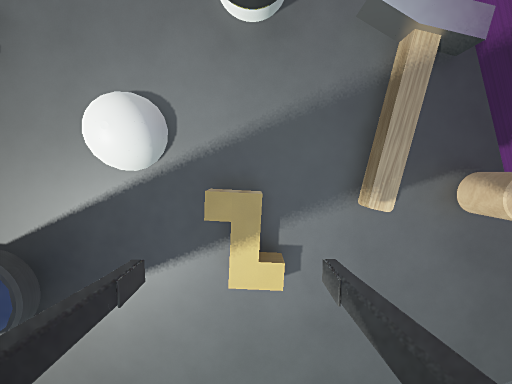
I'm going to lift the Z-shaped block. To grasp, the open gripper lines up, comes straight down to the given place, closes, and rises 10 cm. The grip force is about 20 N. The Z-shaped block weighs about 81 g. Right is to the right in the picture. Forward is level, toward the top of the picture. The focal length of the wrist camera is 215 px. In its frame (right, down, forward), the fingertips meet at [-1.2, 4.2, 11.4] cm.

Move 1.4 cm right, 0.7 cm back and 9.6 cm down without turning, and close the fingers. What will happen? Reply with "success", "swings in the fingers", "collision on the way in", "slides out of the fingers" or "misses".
success

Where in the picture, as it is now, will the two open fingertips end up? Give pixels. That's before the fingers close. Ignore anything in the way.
[209, 232] and [305, 231]

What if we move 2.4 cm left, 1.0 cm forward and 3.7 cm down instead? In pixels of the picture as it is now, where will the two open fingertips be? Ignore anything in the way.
[136, 231] and [272, 231]

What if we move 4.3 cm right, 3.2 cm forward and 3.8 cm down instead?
[233, 201] and [368, 201]

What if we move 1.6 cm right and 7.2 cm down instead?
[205, 231] and [313, 231]

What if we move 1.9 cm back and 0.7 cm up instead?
[140, 313] and [325, 311]
